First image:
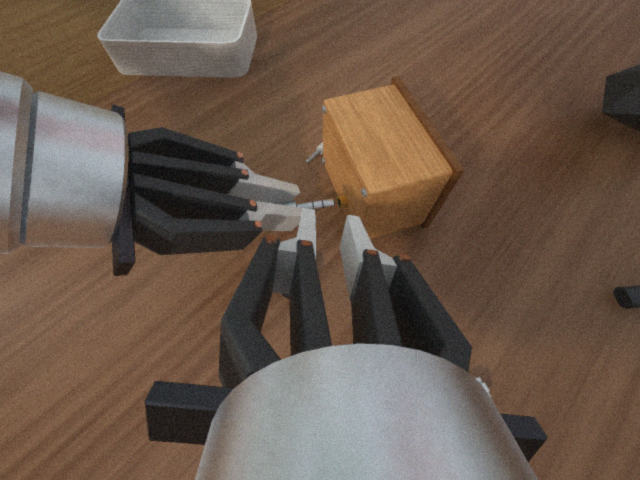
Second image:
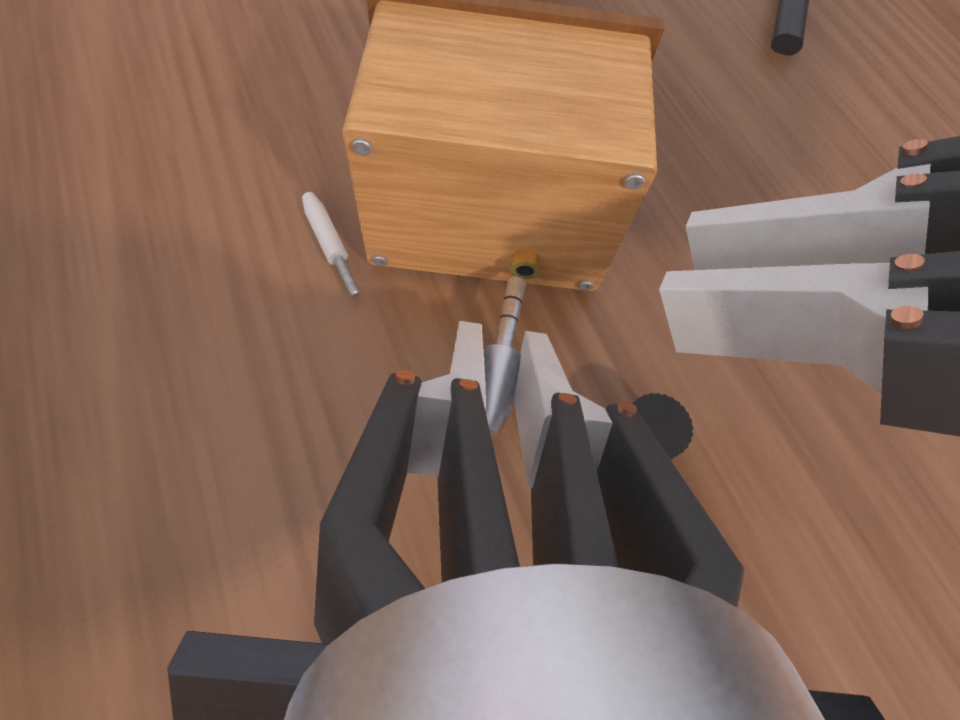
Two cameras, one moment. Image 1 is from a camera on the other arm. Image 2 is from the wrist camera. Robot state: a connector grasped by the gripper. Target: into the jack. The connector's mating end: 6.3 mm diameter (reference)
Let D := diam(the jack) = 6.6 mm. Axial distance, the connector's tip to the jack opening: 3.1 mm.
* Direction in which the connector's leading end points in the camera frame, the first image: [0.98, -0.17, 0.10]
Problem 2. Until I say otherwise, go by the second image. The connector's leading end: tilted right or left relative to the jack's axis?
Right
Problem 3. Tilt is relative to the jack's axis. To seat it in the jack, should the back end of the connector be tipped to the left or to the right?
right
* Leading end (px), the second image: (517, 279)
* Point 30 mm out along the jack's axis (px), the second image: (519, 347)
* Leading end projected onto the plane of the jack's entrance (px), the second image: (517, 272)
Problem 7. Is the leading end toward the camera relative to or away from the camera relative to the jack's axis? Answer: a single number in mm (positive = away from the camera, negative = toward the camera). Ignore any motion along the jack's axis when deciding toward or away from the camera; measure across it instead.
1.2
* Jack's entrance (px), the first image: (339, 202)
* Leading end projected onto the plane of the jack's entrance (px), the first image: (337, 201)
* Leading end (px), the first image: (334, 202)
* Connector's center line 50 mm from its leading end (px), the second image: (489, 410)
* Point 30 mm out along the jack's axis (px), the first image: (301, 212)
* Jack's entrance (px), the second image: (524, 270)
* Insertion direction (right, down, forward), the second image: [0.09, -0.90, 0.42]
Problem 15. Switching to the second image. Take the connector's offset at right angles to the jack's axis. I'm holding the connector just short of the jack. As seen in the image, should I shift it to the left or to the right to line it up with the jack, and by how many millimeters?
To the right, 2.4 mm
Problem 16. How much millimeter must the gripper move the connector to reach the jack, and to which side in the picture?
2.4 mm to the right
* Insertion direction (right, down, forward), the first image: [0.95, -0.27, 0.14]
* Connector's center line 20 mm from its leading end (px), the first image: (309, 206)
